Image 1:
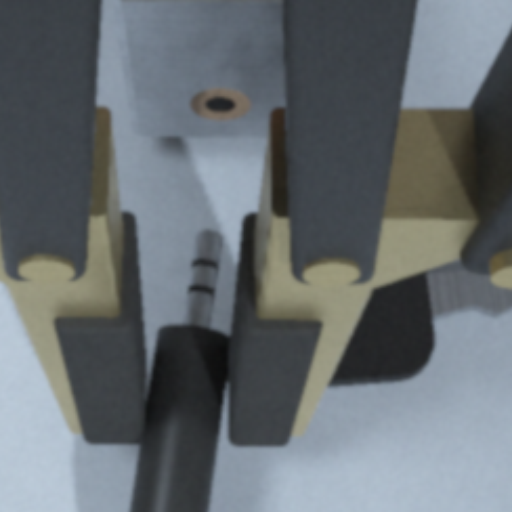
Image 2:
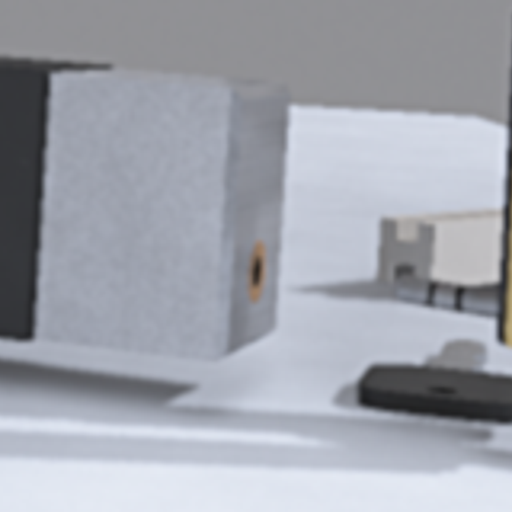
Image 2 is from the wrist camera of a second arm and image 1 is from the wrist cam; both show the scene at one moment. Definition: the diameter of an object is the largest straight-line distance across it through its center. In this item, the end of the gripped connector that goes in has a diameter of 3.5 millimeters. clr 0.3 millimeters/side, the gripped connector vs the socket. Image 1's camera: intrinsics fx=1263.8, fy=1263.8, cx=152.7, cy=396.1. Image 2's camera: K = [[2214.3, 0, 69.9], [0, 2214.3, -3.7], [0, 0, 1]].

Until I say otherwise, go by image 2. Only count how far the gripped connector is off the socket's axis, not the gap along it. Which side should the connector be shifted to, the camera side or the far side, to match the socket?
The far side, 0.7 mm.
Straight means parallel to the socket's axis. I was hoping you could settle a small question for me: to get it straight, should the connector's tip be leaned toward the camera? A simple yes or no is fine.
Yes
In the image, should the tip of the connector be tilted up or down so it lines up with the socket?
down
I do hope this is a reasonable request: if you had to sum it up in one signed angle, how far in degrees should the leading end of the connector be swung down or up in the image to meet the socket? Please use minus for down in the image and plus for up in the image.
-3.3°
